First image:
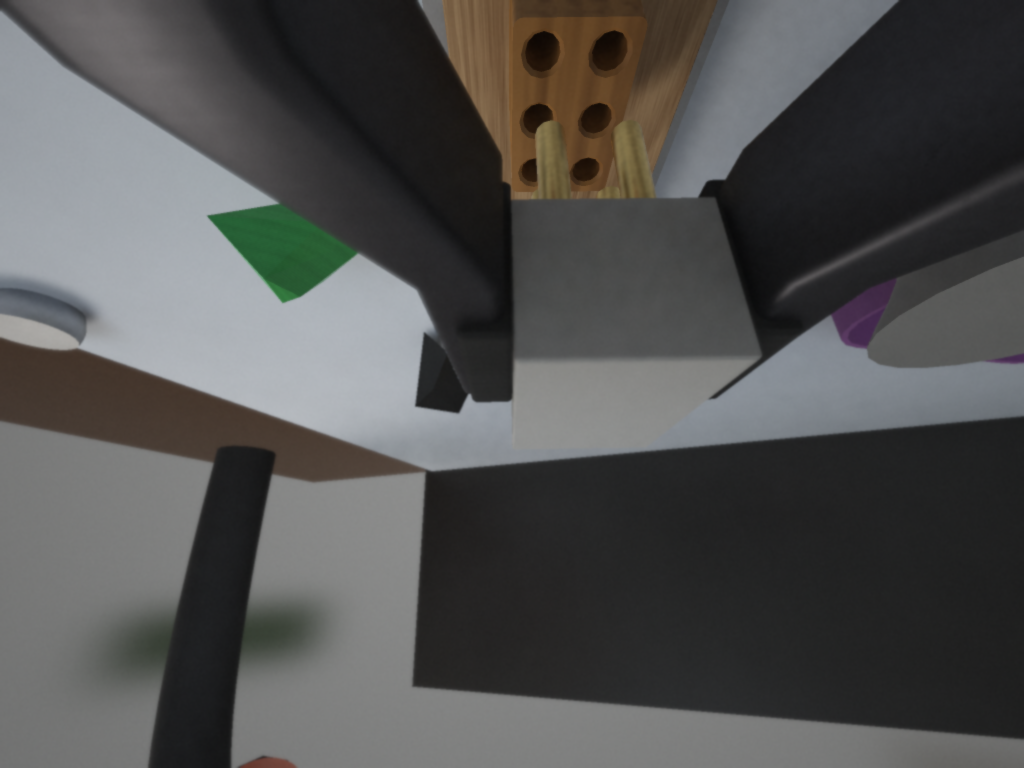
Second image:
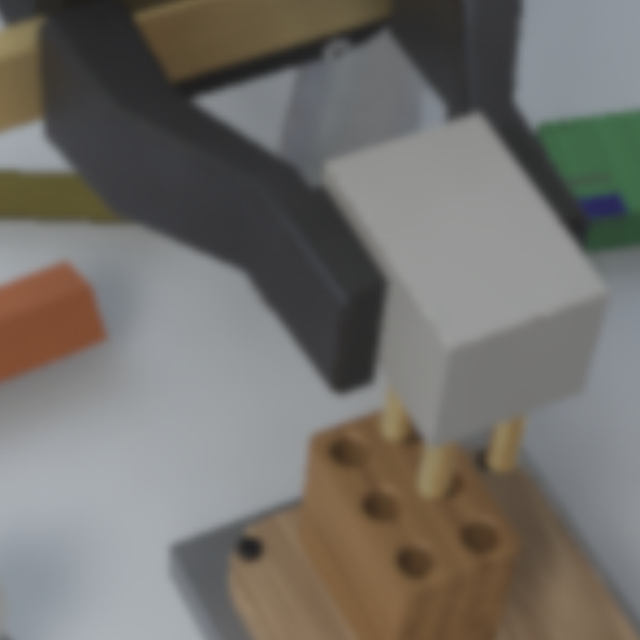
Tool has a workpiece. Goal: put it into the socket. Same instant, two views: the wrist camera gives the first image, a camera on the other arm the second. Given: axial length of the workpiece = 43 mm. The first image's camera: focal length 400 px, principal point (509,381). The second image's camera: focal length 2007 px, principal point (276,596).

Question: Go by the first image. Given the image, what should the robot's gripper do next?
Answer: It's lined up and straight, so slide it straight in.

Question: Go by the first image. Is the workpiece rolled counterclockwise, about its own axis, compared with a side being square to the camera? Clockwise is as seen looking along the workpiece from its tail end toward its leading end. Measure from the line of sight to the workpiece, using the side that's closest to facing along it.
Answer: No
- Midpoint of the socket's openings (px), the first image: (567,121)
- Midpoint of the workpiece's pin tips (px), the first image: (576,197)
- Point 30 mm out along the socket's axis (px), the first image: (581,234)
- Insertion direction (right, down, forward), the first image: [-0.02, -0.92, 0.40]
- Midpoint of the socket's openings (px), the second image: (414,491)
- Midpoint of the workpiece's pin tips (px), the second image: (430,415)
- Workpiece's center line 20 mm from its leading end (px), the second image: (445,332)
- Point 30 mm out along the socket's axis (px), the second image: (436,376)
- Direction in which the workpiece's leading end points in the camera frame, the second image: [-0.05, 0.54, 0.84]
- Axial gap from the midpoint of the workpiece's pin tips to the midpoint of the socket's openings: 21 mm
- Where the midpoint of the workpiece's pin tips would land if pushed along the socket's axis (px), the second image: (415,493)
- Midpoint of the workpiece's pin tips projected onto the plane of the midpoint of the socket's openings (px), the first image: (567,123)

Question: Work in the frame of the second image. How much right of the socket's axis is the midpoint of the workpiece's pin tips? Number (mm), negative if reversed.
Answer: 0
